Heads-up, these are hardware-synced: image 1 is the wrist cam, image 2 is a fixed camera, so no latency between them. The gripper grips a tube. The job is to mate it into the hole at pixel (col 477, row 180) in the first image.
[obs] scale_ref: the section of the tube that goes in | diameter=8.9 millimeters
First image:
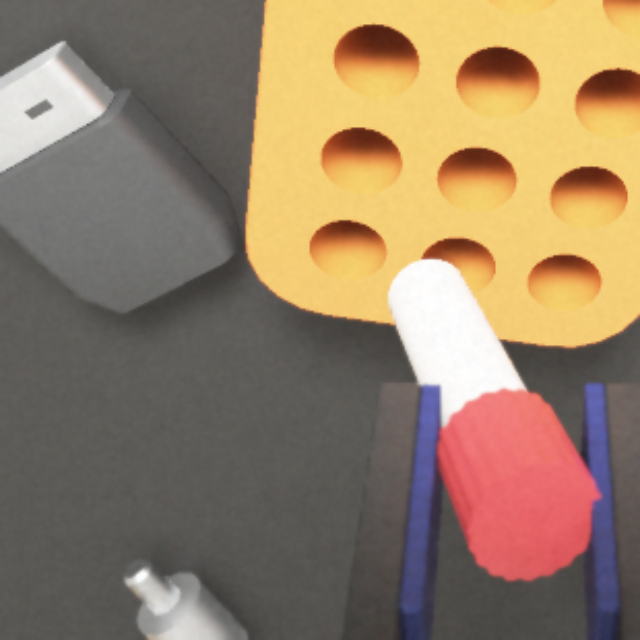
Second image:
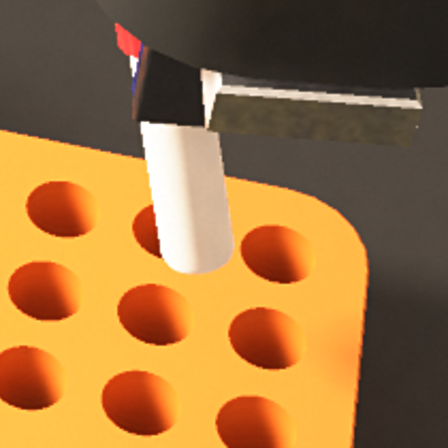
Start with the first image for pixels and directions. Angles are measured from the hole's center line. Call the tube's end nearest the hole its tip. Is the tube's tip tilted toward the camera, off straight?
No.
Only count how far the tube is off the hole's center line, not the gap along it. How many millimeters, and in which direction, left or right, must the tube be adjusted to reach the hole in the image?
4.8 mm, right
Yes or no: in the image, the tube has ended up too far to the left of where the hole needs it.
Yes
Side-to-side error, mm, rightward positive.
-4.8 mm
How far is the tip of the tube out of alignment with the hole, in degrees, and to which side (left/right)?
15 degrees, left
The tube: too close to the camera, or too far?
Too far
